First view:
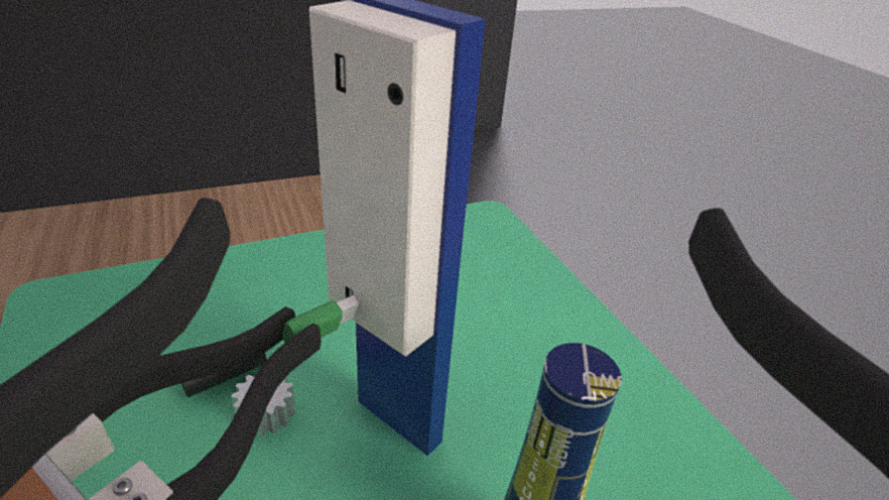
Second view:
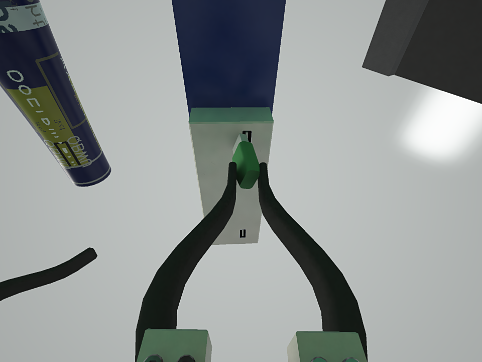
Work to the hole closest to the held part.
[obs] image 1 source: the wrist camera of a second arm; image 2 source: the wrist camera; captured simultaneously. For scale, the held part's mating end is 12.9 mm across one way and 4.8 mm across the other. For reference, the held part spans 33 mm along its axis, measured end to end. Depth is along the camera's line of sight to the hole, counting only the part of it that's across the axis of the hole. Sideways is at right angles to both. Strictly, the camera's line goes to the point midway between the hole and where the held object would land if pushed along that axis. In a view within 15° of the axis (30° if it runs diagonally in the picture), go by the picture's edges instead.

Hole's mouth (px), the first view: (349, 299)
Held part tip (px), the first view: (353, 306)
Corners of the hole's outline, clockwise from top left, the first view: (345, 285), (353, 290), (354, 313), (346, 307)
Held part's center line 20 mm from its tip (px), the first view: (314, 324)
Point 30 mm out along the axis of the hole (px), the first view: (296, 332)
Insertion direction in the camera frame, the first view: [0.64, -0.41, 0.65]
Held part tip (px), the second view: (239, 142)
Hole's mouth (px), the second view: (246, 140)
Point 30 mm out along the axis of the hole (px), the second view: (250, 171)
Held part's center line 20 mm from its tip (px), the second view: (245, 163)
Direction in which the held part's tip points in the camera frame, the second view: [-0.17, -0.72, 0.67]
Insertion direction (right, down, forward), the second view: [-0.05, -0.69, 0.72]
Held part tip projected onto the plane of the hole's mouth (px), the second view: (239, 140)
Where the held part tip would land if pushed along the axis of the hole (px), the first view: (356, 304)
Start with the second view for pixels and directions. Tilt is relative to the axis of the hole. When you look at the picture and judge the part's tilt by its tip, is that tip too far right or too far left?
The tip is too far left.
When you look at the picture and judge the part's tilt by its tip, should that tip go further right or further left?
The tip should go further right.
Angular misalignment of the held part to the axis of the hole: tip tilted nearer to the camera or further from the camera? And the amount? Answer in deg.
4 deg nearer
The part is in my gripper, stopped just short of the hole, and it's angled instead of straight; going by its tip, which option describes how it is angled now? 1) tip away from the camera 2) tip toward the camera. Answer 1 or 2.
2
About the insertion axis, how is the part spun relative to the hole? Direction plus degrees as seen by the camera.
CW 20°
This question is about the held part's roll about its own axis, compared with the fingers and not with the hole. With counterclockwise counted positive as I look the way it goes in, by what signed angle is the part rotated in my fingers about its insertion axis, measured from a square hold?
-20°
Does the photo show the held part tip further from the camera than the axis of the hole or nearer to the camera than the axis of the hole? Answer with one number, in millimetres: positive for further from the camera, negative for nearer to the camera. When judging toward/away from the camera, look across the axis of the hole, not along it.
-1
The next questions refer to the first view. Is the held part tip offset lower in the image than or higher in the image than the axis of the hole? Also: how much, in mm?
4 mm lower
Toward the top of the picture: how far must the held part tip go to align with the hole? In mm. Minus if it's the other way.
+4
